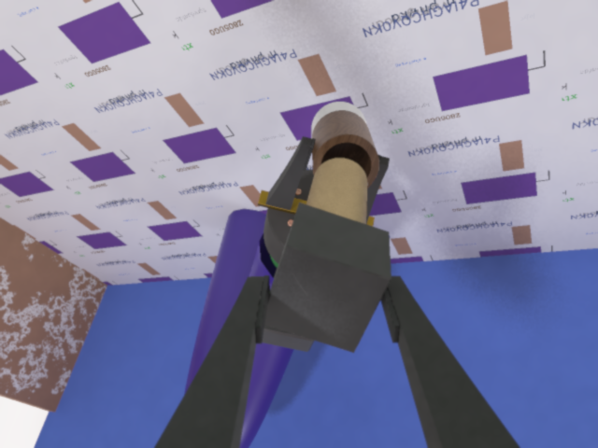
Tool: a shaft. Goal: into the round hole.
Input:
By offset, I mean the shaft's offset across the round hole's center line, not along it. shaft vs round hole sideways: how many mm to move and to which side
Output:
4 mm, right
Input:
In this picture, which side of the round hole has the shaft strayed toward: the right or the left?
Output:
It has strayed toward the left.
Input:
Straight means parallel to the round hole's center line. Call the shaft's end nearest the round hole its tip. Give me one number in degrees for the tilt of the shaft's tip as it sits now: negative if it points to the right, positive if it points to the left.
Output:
-7°
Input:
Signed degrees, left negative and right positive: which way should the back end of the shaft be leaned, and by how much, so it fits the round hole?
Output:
+7°
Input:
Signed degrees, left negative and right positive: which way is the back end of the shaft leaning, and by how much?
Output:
-7°
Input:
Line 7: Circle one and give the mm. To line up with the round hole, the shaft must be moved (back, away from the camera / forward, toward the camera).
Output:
Back, away from the camera, 2 mm
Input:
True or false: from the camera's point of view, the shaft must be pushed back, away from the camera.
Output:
True
